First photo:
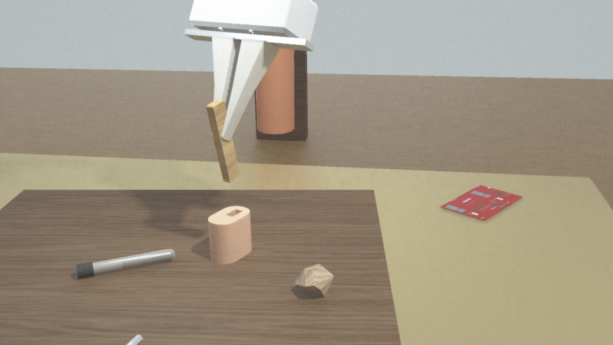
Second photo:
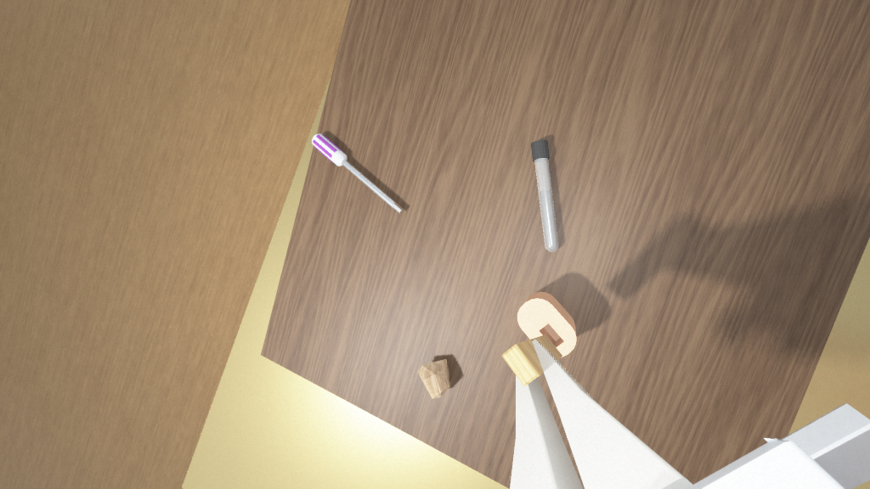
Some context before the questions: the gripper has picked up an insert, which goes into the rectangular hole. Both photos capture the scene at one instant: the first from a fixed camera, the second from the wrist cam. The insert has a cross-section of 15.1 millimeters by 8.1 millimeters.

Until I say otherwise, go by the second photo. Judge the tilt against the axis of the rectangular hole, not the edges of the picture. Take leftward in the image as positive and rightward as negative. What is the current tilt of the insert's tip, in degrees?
-6°
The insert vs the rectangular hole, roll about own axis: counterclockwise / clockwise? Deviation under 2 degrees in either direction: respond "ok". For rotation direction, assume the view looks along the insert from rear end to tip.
ok
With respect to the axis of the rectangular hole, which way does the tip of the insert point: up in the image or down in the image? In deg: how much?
9 degrees down
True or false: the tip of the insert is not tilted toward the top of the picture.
True
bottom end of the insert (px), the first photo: (232, 178)
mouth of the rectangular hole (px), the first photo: (234, 212)
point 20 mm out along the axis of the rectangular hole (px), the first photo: (233, 193)
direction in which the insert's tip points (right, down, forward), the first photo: [0.14, 0.87, 0.48]
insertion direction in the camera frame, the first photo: [0.01, 0.94, 0.35]
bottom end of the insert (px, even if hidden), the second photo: (548, 349)
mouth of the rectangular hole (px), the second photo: (551, 336)
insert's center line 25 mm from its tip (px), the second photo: (541, 353)
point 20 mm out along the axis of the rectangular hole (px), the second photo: (550, 343)
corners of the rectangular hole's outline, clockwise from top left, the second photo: (538, 330), (548, 323), (564, 341), (554, 348)
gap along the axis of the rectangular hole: 34.2 mm
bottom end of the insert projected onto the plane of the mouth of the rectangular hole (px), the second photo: (551, 335)
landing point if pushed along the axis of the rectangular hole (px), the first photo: (234, 212)
